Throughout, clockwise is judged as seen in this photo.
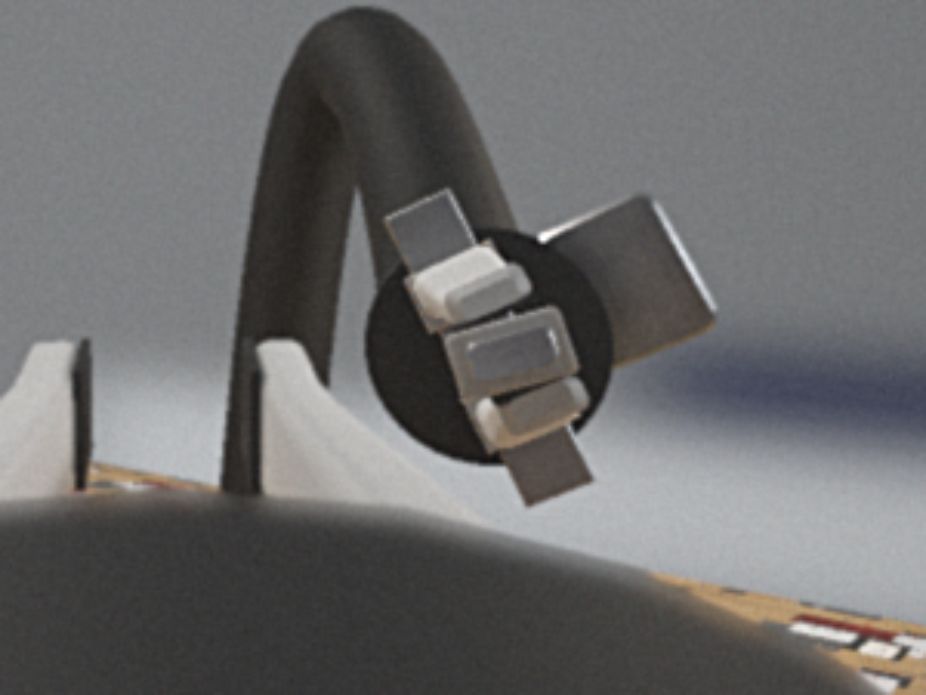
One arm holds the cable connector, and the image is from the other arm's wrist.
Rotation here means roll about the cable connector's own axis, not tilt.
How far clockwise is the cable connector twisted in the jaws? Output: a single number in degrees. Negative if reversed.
8
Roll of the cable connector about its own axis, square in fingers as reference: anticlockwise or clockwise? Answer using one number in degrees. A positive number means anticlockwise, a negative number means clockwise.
-8
